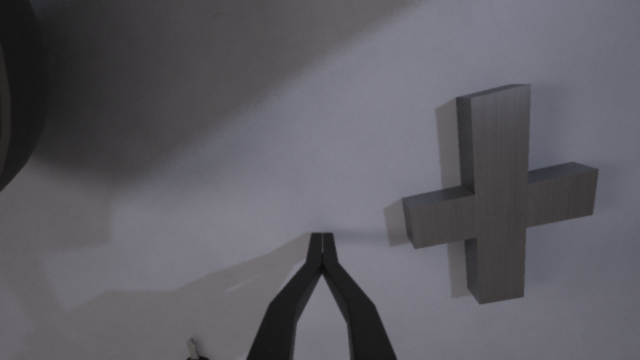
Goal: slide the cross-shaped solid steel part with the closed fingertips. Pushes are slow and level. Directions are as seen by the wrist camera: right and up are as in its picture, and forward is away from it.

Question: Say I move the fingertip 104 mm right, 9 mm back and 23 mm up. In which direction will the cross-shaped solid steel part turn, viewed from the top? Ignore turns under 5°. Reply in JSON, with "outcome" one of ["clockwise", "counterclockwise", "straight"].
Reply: {"outcome": "straight"}
